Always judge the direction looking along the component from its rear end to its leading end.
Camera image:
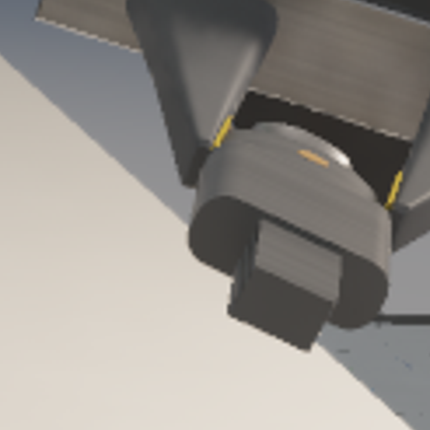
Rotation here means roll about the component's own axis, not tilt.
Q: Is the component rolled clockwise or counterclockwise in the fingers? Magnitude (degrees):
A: counterclockwise, 9°
